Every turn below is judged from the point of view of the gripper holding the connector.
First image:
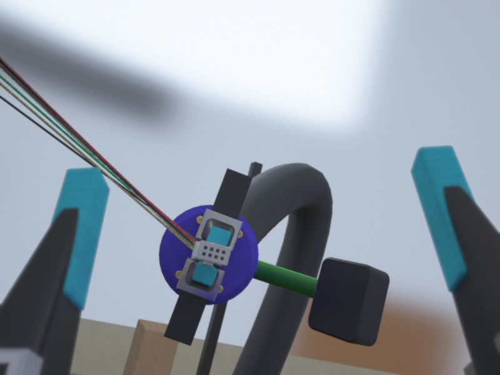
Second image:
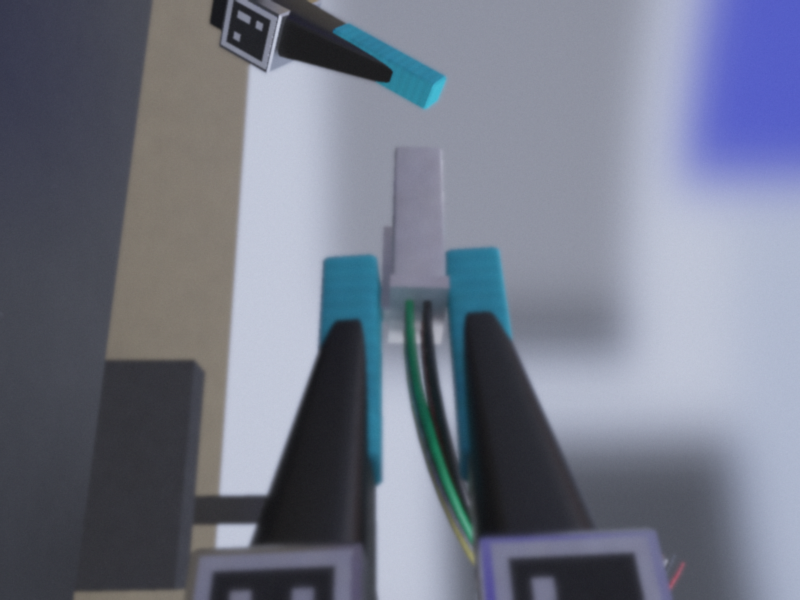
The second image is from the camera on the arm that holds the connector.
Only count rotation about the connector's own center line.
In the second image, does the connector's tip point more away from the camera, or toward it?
away
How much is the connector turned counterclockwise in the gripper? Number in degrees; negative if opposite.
-6
